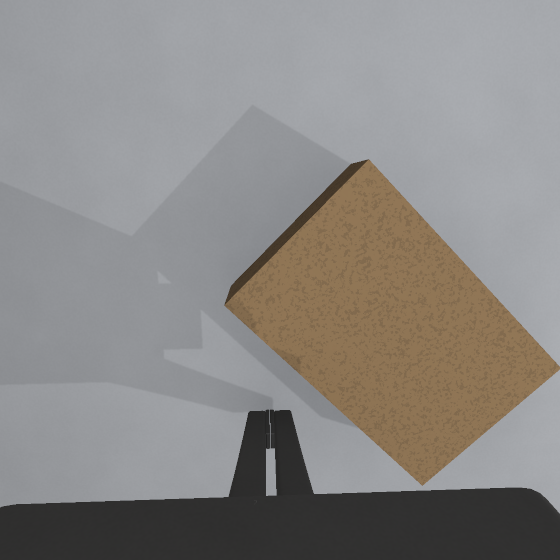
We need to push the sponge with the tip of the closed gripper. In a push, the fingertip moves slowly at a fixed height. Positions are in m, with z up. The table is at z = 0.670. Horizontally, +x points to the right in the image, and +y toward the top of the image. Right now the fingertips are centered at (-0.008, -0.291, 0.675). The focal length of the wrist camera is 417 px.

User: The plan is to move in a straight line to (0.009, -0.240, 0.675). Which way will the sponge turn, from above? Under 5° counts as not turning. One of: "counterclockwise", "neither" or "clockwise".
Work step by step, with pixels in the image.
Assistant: The push goes from (269, 416) to (317, 288).
In the image, it goes mostly up.
The center of mass is at (386, 324). Projected to the push's height, it's at (379, 316).
The push's line passes left of the center of mass.
Pushing up, left of the center of mass, turns it clockwise.
Answer: clockwise
